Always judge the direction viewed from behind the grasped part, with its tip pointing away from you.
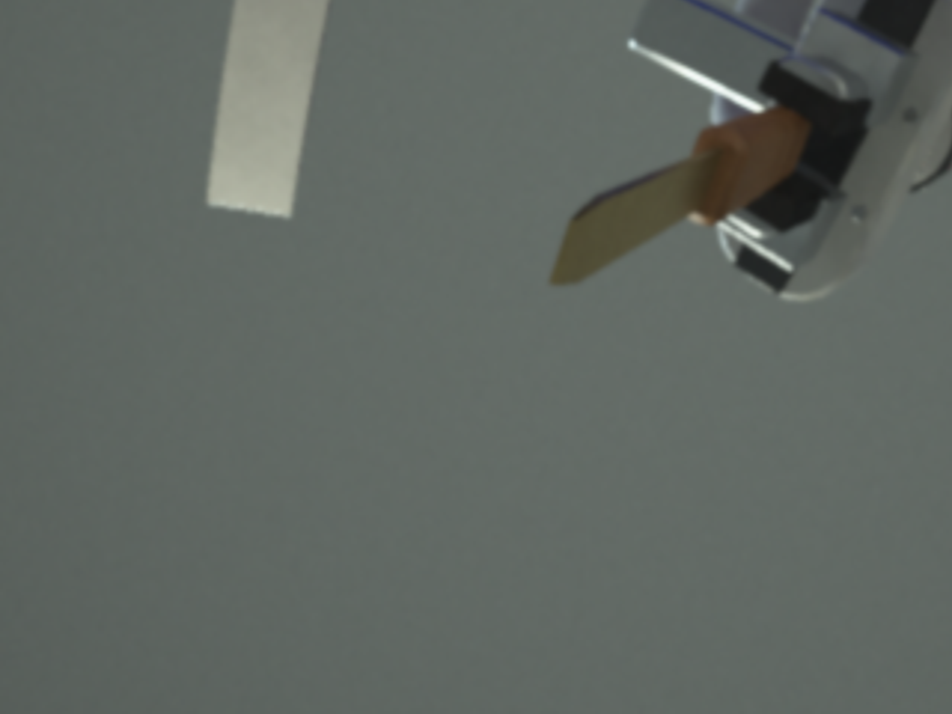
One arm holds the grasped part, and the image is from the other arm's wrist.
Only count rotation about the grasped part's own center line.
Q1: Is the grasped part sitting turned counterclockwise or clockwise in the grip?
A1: Clockwise
